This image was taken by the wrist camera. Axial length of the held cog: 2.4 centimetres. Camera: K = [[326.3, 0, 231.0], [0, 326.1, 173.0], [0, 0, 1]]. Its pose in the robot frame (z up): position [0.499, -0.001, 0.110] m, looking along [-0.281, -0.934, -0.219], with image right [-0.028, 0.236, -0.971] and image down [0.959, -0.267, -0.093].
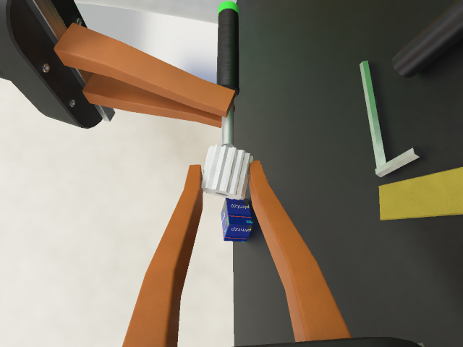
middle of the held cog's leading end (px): (231, 153)
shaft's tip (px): (227, 146)
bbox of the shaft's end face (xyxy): [221, 143, 233, 149]
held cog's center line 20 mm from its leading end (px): (223, 187)
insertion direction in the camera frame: [0.00, -0.92, 0.40]
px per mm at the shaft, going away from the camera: 0.8
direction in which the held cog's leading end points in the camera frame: [0.21, -0.96, 0.21]
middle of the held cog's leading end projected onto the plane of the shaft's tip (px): (231, 146)
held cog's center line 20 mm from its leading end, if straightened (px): (231, 186)
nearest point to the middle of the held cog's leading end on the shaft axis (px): (227, 153)
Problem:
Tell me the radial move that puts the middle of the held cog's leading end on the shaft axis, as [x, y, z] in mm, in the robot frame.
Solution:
[0.1, -1.0, 2.0]
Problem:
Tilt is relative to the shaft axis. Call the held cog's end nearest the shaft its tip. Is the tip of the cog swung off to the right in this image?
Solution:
Yes.
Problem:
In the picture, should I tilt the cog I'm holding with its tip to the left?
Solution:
Yes
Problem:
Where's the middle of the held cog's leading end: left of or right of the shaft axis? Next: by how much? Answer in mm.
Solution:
right, 2 mm
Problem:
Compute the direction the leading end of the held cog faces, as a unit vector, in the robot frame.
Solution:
[-0.98, 0.11, -0.16]
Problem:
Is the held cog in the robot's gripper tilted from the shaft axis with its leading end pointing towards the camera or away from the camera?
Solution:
towards
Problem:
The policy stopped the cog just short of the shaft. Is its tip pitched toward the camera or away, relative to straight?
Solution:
Its tip is pitched toward the camera.
